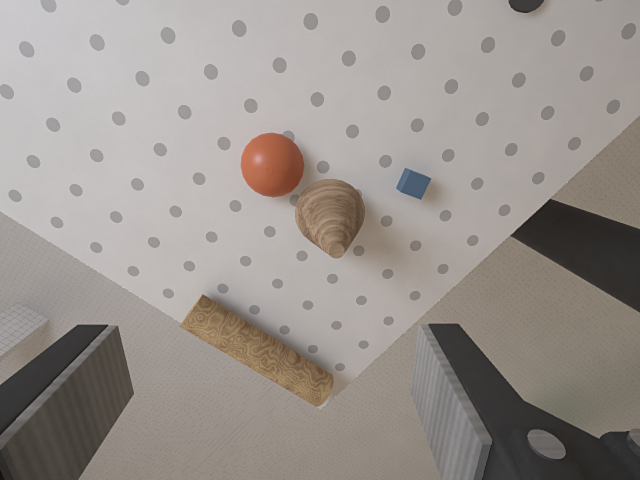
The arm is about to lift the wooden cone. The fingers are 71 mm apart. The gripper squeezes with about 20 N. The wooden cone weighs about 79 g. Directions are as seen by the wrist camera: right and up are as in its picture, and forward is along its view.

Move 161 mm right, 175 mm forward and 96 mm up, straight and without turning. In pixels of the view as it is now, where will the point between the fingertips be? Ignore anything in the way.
(509, 154)

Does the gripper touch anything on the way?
No
